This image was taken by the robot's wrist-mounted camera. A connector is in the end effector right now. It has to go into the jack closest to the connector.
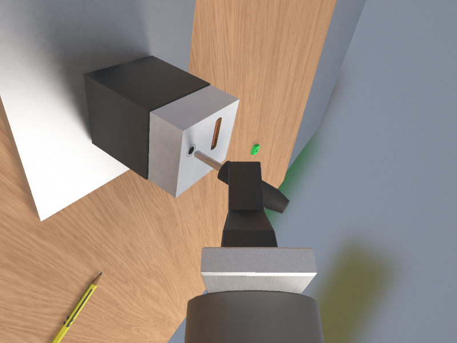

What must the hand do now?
It's lined up and straight, so guide it straight in.
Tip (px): (195, 153)
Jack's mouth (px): (191, 150)
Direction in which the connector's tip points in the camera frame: [-0.81, -0.49, 0.33]
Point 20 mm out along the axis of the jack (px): (222, 168)
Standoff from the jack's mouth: 3.0 mm
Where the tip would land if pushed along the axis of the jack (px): (191, 150)
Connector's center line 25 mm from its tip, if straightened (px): (235, 176)
